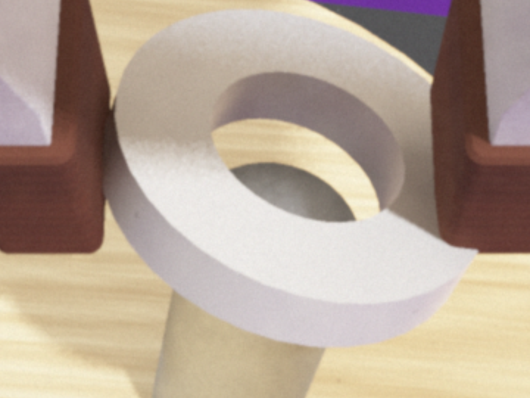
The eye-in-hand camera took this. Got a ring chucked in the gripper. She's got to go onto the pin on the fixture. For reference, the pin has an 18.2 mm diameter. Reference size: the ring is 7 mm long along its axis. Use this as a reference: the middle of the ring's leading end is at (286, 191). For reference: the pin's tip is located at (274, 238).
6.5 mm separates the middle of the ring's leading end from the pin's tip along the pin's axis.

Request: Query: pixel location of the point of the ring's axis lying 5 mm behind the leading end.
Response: (302, 156)
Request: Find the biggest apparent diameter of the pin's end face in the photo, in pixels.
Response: 180 px
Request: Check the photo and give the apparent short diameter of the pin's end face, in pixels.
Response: 154 px
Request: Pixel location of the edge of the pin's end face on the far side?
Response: (295, 166)
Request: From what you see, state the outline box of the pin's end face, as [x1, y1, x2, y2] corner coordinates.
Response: [184, 162, 361, 319]
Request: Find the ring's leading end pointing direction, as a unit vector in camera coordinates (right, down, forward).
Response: [-0.30, 0.67, 0.67]
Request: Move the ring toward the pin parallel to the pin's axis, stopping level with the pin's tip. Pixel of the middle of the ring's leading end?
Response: (276, 224)
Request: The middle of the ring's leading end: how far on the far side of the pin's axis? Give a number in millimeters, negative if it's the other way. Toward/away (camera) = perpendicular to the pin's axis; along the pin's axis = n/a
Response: 1.7
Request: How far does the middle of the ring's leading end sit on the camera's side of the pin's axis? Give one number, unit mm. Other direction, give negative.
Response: -1.7
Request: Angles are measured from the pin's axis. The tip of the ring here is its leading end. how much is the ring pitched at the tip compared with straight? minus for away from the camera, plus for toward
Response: +13.6°
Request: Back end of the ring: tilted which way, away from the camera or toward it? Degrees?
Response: Away from the camera, 13.6°
